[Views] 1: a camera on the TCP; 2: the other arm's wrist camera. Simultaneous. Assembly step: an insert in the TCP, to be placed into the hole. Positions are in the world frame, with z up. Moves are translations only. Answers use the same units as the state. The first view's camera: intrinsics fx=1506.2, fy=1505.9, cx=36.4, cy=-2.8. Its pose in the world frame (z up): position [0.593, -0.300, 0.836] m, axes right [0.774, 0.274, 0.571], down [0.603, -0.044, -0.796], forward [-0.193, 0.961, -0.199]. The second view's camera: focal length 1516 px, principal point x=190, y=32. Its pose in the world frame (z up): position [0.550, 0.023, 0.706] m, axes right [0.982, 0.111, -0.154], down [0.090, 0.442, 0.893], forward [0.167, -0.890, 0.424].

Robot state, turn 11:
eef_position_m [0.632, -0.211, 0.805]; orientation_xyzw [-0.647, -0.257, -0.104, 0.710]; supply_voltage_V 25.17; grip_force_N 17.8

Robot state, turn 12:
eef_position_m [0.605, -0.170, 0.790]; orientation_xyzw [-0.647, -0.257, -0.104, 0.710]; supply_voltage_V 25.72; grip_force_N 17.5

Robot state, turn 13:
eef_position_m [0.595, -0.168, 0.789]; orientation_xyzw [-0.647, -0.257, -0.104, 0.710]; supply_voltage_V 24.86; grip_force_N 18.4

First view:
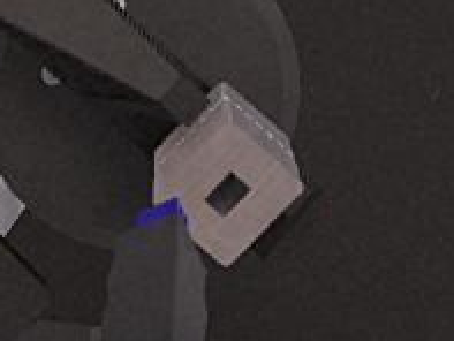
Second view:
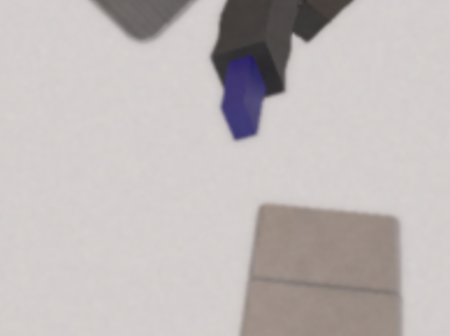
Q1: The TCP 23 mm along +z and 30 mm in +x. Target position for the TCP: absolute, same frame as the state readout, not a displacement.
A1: [0.625, -0.168, 0.812]
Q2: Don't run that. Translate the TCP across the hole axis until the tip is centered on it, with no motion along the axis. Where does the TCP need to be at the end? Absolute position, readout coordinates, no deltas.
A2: [0.606, -0.165, 0.788]
